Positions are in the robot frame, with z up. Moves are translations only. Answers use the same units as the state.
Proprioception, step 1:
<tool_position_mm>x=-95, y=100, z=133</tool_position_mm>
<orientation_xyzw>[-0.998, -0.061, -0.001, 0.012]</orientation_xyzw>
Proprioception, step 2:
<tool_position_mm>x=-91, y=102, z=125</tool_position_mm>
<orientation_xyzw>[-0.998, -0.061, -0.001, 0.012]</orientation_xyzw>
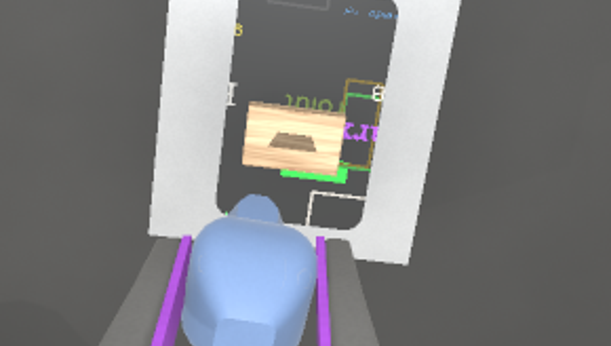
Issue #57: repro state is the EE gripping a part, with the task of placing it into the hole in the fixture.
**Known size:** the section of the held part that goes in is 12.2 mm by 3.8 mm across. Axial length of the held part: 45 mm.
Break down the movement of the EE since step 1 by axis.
x=4, y=2, z=-8

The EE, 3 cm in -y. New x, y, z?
x=-91, y=72, z=125
